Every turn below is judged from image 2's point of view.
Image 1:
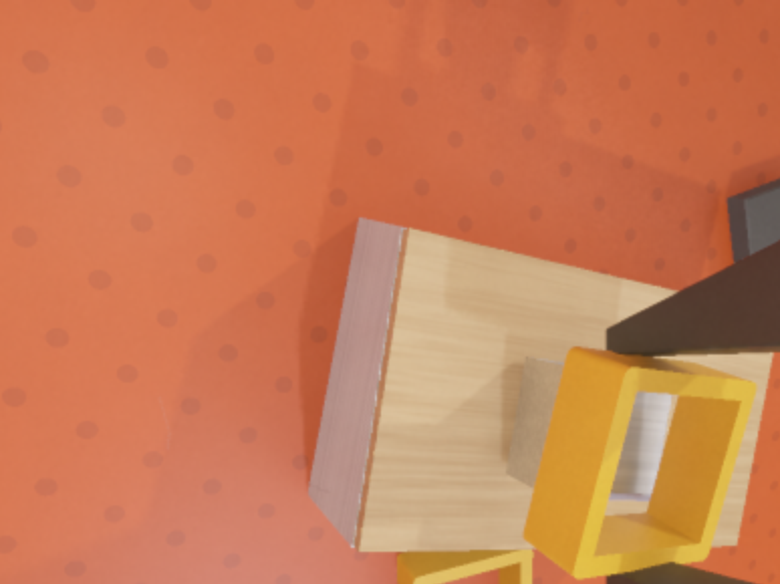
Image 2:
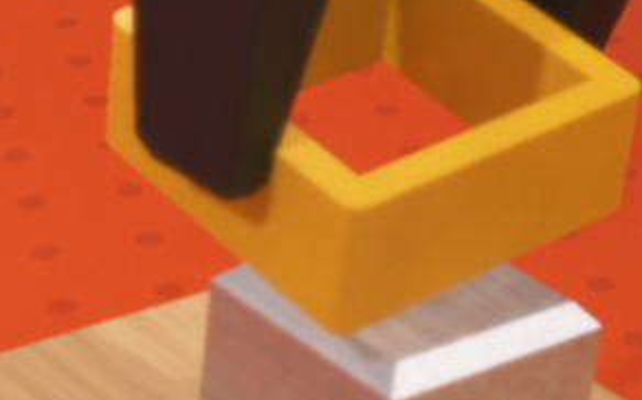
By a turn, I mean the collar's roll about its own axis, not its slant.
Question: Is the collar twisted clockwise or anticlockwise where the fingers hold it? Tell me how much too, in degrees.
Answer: 4° clockwise
